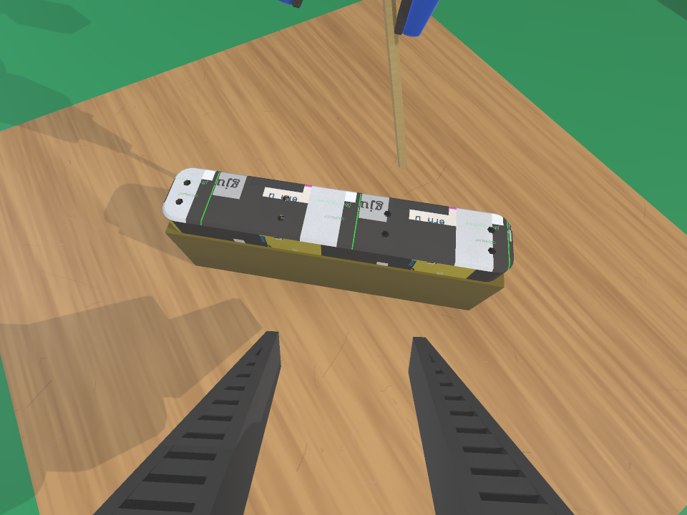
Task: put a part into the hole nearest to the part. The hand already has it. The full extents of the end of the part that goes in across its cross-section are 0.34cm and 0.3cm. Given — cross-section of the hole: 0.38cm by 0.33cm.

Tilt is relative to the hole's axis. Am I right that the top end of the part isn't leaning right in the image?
Yes
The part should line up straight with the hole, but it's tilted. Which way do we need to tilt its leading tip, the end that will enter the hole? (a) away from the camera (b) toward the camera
a
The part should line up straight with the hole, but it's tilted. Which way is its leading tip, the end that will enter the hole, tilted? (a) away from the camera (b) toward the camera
b
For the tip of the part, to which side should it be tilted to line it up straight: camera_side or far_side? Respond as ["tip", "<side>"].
["tip", "far_side"]
